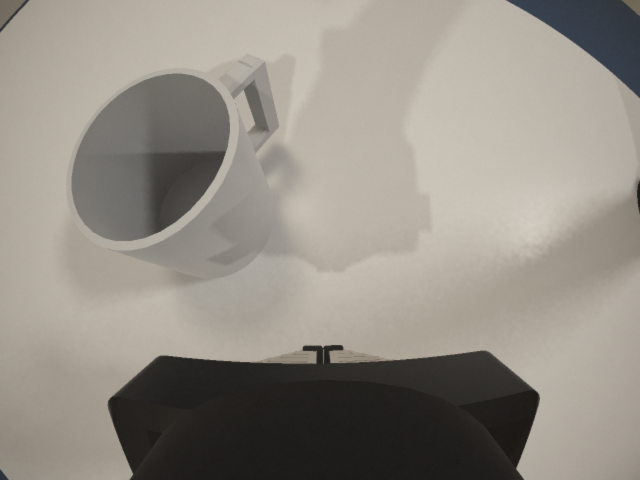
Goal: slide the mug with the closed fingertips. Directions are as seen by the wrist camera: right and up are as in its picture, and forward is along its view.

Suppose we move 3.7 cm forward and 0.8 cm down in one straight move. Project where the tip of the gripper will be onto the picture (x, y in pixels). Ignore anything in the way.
(322, 348)

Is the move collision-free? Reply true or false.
true

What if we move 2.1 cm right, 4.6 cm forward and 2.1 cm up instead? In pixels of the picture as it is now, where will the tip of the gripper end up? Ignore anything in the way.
(359, 292)

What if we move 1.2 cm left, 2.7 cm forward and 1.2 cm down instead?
(299, 360)

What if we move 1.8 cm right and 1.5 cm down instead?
(364, 387)

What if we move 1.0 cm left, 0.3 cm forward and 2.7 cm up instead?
(298, 295)

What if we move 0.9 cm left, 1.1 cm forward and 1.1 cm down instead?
(303, 370)

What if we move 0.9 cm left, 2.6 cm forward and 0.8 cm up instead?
(304, 325)
